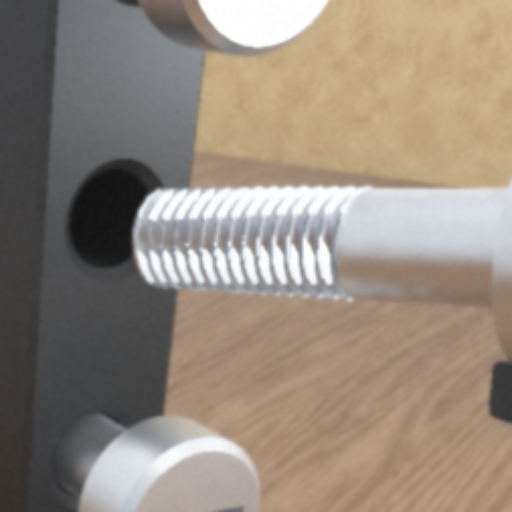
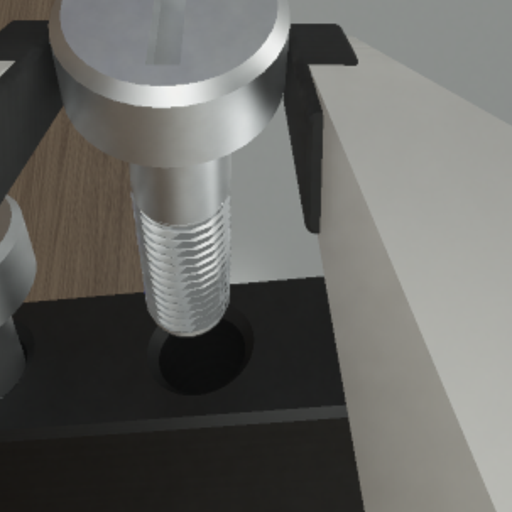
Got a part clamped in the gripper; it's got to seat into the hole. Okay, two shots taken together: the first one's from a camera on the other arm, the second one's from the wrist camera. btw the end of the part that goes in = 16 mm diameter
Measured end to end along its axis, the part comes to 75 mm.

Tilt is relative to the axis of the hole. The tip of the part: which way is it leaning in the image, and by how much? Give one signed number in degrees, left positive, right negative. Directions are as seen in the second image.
4°
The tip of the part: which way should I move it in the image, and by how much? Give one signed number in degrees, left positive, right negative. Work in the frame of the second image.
-4°
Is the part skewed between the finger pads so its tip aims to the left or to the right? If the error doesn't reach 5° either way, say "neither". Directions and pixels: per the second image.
neither
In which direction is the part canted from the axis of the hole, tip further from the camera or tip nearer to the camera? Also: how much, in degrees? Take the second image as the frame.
Further, 20°
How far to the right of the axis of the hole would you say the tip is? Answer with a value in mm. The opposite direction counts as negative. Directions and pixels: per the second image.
0
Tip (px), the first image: (160, 238)
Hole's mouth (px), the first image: (117, 221)
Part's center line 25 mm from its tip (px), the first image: (292, 242)
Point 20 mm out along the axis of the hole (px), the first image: (184, 247)
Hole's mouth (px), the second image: (200, 345)
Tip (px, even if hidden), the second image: (188, 295)
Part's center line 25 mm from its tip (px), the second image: (183, 222)
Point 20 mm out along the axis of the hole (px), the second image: (182, 264)
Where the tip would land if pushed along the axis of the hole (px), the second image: (199, 346)
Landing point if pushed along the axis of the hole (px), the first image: (118, 223)
